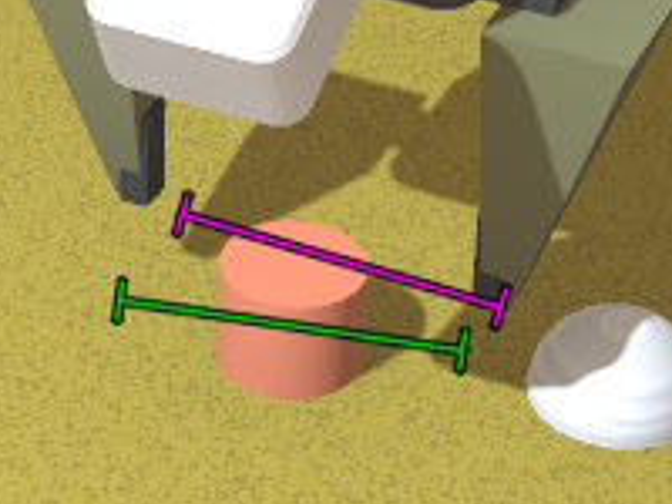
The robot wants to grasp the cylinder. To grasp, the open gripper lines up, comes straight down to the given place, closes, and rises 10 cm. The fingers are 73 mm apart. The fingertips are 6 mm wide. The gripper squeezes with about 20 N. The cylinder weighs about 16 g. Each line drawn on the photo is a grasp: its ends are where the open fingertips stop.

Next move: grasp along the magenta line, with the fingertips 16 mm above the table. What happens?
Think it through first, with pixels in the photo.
Open fingertips: (182, 214) and (500, 307)
Way in: clear.
The fingers overlap it by 7 mm from their tips.
They only catch its edge, so the first finger pushes it aside.
Answer: A finger catches its edge, and pushes it aside.
